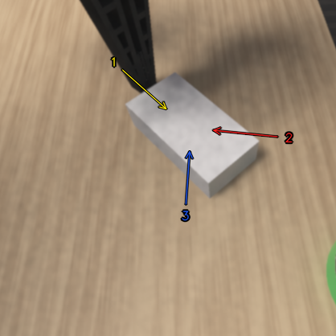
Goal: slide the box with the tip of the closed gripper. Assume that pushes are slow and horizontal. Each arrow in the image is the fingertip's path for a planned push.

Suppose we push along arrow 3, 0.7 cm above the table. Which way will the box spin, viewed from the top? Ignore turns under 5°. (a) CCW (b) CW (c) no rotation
a
